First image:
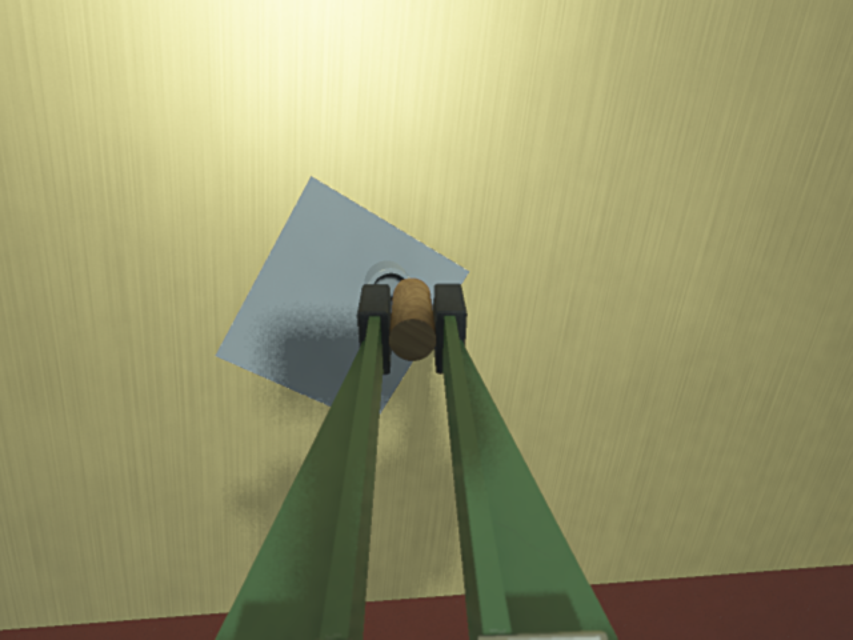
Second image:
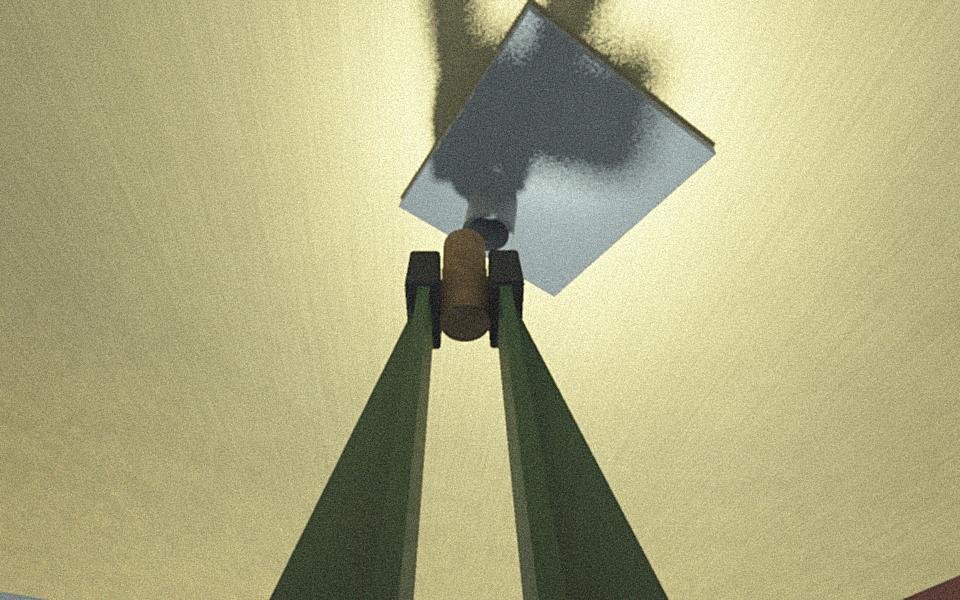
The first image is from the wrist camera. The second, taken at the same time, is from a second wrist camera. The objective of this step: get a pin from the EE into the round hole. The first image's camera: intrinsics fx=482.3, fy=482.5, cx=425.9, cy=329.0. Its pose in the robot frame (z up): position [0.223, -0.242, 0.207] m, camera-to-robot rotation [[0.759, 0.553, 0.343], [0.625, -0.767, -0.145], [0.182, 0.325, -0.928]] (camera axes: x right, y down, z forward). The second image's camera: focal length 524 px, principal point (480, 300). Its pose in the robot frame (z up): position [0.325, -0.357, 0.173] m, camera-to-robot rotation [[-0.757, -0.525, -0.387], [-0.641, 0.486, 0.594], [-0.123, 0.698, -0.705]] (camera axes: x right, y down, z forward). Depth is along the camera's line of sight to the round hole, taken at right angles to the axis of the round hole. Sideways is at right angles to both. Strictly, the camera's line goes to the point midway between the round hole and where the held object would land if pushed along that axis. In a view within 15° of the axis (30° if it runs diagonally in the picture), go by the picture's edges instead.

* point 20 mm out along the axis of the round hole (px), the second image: (480, 274)
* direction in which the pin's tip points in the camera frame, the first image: [-0.03, -0.41, 0.91]
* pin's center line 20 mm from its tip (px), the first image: (412, 317)
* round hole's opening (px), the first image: (390, 291)
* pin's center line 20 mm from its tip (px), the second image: (464, 284)
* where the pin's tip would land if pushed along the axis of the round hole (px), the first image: (409, 290)
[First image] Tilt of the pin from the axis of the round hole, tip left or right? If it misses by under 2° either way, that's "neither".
right
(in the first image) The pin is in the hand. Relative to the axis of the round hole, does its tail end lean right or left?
left
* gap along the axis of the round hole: 7.4 mm
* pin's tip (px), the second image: (464, 246)
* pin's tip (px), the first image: (412, 295)
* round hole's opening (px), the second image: (487, 234)
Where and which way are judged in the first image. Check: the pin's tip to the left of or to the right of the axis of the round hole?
right
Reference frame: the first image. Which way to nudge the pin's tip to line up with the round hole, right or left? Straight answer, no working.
left
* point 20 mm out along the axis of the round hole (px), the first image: (397, 306)
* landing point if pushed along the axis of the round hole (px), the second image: (467, 232)
